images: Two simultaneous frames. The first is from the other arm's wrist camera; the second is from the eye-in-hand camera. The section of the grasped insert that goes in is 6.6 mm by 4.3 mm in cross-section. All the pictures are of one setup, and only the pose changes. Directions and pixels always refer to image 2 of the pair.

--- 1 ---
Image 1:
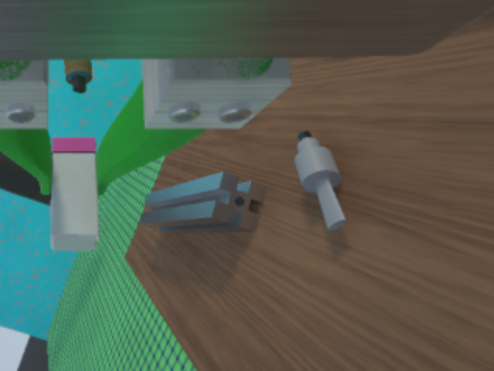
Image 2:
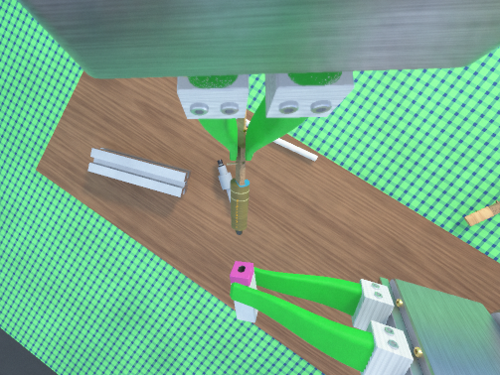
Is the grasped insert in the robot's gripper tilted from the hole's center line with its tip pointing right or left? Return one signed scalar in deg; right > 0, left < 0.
-8
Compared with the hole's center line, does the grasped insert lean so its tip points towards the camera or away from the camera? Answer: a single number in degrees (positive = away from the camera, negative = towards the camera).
6
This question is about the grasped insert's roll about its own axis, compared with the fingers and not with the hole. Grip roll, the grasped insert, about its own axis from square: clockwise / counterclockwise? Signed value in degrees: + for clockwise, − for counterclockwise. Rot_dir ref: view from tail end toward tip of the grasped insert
-16
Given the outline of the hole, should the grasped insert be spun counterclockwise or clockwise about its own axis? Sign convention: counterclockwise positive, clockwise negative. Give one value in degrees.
-32
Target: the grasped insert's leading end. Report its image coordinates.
(238, 232)
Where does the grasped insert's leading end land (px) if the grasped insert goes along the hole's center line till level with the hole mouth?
(243, 266)

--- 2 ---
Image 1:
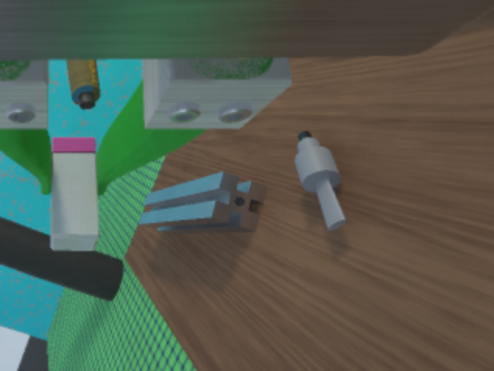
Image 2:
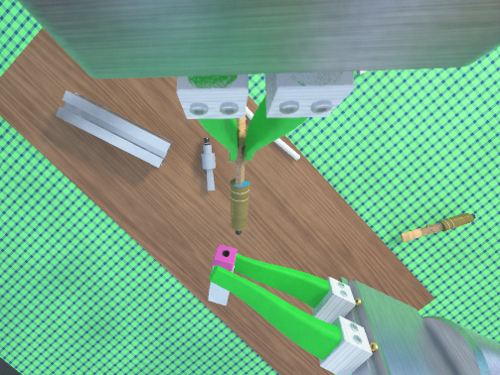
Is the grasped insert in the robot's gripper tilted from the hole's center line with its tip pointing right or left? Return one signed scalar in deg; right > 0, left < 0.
7
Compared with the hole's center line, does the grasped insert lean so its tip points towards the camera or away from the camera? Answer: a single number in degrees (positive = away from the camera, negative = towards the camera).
3
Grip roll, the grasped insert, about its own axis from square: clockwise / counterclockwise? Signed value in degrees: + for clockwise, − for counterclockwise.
18
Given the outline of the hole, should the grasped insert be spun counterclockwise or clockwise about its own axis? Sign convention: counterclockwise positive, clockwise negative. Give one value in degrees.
8
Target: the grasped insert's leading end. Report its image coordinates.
(238, 232)
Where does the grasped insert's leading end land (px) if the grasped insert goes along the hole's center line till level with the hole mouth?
(235, 250)

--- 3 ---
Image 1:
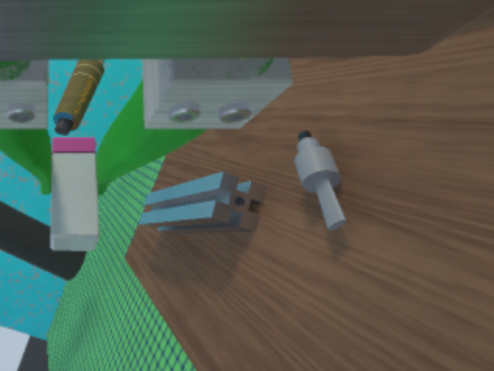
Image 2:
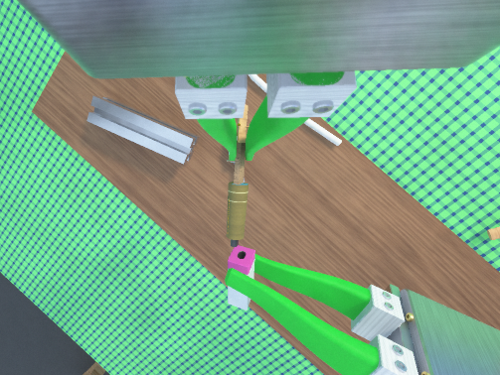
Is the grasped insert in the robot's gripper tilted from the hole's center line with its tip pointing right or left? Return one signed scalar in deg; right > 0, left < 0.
-3
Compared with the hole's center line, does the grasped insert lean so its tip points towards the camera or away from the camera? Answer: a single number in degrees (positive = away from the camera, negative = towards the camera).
-19
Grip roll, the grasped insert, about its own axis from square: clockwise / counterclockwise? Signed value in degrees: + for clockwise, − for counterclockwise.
22
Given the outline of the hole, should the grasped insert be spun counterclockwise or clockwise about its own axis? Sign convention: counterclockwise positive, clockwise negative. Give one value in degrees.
2
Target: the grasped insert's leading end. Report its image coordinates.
(234, 245)
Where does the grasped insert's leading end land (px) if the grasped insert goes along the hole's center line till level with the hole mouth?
(234, 257)

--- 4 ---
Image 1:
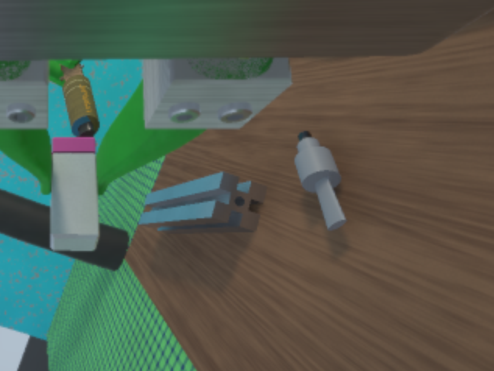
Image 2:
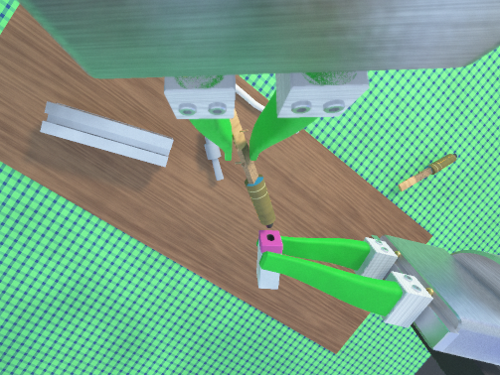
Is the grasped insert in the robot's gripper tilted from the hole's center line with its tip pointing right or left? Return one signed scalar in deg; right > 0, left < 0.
18
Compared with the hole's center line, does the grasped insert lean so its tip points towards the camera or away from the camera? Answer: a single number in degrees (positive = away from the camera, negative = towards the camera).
9
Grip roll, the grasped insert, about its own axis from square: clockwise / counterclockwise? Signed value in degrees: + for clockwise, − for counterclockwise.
27
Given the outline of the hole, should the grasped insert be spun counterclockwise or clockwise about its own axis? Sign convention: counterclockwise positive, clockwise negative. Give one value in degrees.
27
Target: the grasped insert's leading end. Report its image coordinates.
(269, 225)
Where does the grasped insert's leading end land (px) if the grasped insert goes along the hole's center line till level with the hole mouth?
(269, 232)

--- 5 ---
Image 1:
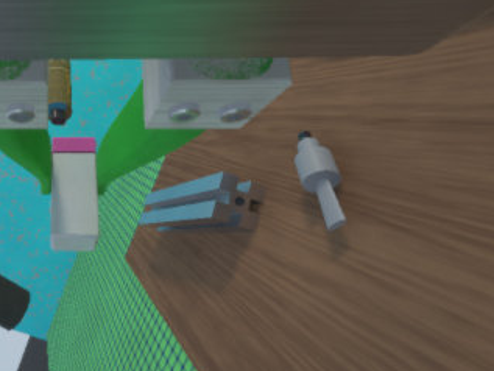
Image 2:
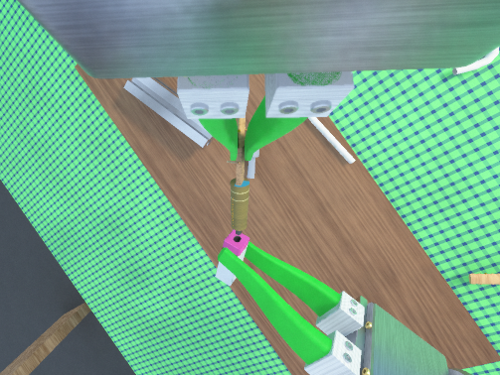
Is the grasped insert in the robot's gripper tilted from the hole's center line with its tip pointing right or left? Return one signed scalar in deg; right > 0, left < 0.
11
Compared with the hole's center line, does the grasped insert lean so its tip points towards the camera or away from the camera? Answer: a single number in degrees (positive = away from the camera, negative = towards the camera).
-2
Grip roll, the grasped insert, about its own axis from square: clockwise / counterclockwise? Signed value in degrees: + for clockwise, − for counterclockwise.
15
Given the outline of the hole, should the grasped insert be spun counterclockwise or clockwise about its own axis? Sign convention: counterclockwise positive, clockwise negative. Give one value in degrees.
-13
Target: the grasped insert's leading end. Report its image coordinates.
(238, 232)
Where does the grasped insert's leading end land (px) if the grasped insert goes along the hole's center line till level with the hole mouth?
(235, 244)

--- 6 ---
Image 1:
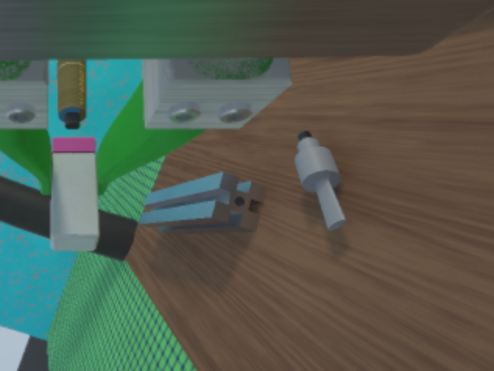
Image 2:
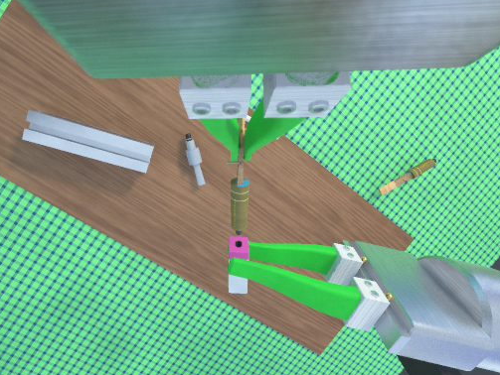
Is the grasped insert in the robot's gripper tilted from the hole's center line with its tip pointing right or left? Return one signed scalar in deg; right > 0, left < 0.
0
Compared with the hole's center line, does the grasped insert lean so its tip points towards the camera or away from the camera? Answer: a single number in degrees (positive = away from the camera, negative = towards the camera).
0
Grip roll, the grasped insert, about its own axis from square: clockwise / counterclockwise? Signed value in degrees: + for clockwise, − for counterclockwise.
0
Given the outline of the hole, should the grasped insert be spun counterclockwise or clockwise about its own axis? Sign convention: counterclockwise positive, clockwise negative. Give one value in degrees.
0
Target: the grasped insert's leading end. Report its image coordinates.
(238, 232)
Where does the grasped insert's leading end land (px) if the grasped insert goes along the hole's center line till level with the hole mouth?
(238, 243)
